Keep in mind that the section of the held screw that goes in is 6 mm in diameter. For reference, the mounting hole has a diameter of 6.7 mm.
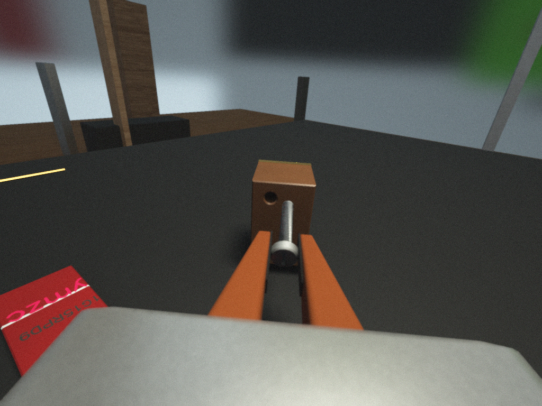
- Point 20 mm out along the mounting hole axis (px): [267, 215]
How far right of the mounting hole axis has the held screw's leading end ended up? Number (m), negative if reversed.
0.0097
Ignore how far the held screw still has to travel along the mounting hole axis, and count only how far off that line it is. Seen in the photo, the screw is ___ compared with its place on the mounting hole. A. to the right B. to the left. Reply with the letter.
A
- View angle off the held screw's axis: 35 degrees
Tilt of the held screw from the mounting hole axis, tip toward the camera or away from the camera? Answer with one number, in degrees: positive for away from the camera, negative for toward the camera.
-9
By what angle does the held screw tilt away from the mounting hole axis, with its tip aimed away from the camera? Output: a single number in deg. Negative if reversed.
-9
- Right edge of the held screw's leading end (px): [293, 205]
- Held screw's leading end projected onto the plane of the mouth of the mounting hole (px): [288, 197]
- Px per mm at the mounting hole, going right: 1.8
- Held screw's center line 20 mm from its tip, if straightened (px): [287, 224]
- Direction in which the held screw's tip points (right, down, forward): [0.10, -0.56, 0.82]
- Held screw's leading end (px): [287, 205]
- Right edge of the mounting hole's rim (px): [276, 198]
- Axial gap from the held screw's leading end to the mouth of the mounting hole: 0.0101 m
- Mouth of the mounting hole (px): [270, 198]
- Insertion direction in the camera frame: [0.06, -0.44, 0.90]
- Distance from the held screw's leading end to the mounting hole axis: 0.0098 m
